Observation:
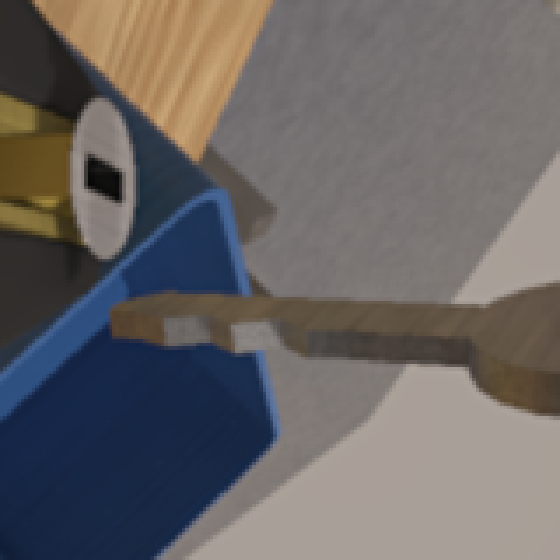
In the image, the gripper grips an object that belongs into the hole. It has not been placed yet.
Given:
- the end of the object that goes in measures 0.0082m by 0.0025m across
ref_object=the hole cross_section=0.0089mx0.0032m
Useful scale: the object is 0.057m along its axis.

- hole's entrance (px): (104, 179)
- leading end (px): (116, 319)
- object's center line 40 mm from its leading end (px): (555, 340)
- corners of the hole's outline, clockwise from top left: (84, 150), (124, 171), (122, 205), (83, 187)
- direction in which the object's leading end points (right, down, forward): [-0.93, -0.07, 0.35]
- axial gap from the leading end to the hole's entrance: 1.2 mm
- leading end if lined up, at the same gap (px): (117, 179)
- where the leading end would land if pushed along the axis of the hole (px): (104, 318)

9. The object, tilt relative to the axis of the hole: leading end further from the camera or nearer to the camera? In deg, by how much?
further, 7.4 degrees

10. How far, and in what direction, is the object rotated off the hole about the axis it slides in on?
25.1 degrees counterclockwise

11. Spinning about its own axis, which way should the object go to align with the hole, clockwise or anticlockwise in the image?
It should go clockwise.

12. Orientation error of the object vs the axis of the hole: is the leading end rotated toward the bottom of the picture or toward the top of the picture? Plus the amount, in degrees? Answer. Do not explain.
up, 1.2 degrees
